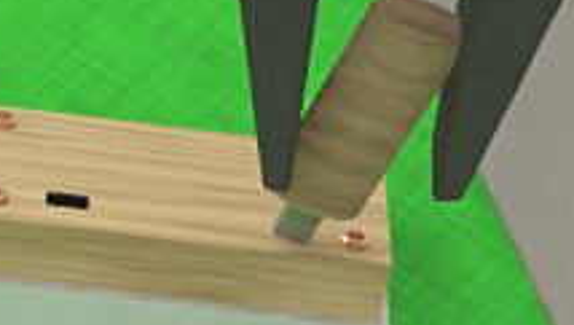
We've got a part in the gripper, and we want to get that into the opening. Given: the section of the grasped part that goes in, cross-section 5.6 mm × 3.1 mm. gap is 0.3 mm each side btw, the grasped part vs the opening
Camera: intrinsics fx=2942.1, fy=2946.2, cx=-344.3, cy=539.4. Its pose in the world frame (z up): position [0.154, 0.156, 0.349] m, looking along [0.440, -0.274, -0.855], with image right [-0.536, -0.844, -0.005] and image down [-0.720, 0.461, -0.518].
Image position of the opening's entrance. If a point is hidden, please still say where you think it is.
(67, 200)

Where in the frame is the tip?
(289, 233)

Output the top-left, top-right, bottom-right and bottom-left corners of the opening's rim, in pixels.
(48, 191), (88, 196), (87, 209), (47, 204)

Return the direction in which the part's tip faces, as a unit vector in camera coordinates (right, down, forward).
[-0.25, 0.60, 0.76]

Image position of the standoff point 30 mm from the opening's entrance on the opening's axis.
(95, 28)

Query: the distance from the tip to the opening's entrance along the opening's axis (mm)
1

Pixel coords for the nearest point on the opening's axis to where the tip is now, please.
(68, 194)

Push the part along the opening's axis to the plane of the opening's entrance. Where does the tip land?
(288, 239)

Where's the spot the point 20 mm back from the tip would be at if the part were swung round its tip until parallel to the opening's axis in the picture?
(314, 119)

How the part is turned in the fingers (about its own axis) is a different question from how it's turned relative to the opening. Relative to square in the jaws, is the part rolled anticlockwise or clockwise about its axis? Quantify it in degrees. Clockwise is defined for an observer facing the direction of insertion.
Unclear from this view: probably between 18 degrees clockwise and 16 degrees anticlockwise. I'd look again from closer, or from another side.

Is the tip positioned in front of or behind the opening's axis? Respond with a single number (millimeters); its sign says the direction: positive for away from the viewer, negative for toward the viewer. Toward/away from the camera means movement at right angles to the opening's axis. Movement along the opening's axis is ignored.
-1

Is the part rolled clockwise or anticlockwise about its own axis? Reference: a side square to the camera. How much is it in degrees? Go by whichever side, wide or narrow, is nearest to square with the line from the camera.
Unclear from this view: somewhere between 8 degrees anticlockwise and 42 degrees anticlockwise. I'd look again from closer, or from another side.

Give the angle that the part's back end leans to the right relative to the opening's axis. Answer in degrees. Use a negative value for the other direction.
+15

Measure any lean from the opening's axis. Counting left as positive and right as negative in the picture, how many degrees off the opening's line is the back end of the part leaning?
-15°

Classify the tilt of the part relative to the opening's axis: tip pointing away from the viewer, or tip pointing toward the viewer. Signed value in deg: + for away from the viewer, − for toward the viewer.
+11

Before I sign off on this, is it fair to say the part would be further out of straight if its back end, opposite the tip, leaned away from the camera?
No

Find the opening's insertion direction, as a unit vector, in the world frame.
[-0.27, 0.24, -0.93]

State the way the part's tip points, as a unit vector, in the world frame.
[0.04, 0.28, -0.96]

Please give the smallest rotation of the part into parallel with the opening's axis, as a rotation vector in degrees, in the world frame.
[-2, 17, 5]

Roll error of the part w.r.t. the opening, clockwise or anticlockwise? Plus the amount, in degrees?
Unclear from this view: probably between 12 degrees clockwise and 22 degrees anticlockwise. A closer look or another angle would help.
